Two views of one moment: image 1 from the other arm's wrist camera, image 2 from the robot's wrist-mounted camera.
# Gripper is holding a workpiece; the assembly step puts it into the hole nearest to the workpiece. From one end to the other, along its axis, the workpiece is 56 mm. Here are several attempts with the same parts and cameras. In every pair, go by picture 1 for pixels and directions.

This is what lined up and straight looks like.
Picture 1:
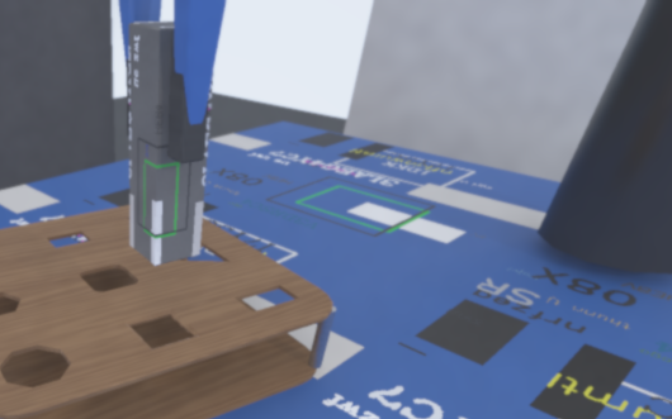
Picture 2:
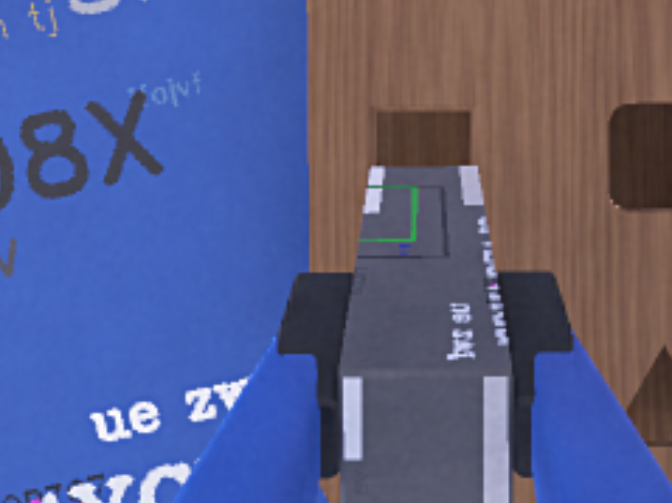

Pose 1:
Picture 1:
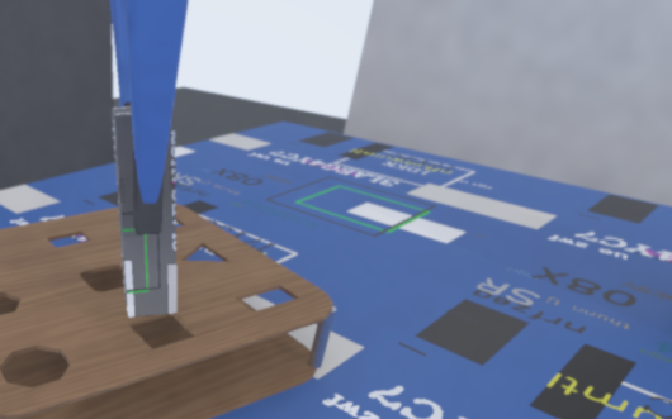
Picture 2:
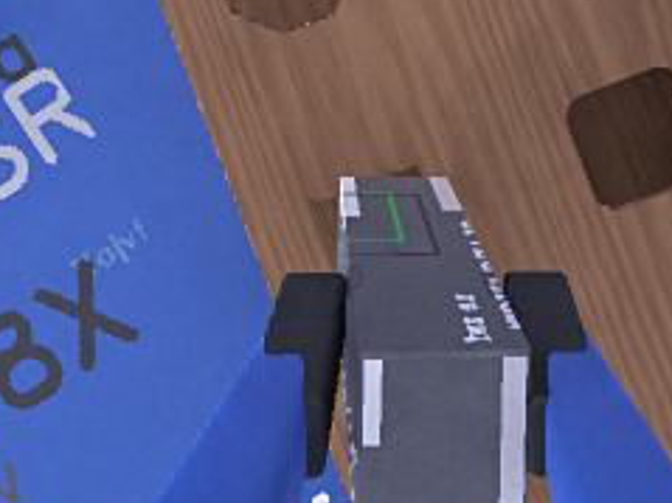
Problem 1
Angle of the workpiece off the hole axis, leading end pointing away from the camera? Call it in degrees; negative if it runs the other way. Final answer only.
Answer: -5
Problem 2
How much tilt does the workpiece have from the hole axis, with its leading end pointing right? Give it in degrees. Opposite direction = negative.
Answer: 3
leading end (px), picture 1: (150, 305)
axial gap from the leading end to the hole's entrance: 8 mm
